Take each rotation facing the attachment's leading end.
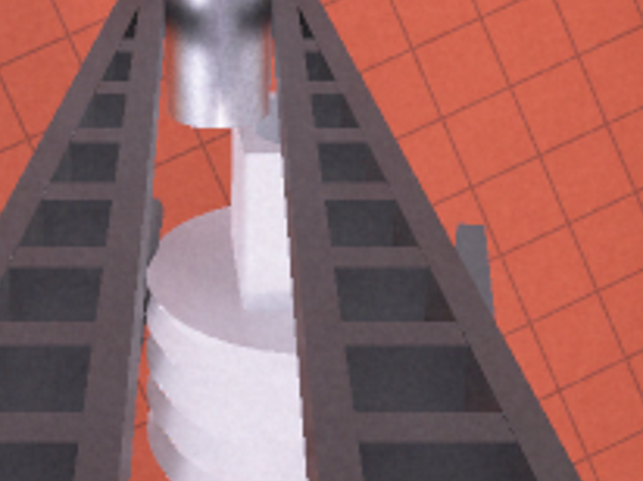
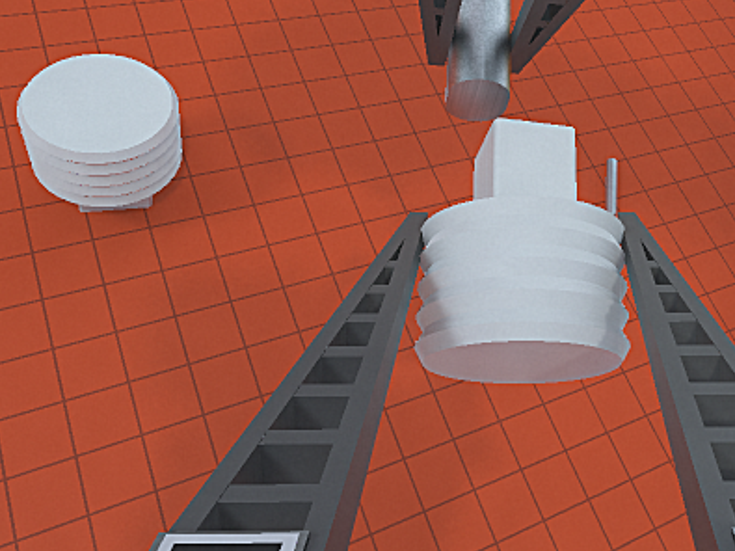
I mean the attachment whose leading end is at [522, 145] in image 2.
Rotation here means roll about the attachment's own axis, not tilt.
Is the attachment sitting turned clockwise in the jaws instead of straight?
No
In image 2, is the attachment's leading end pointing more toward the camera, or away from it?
Away
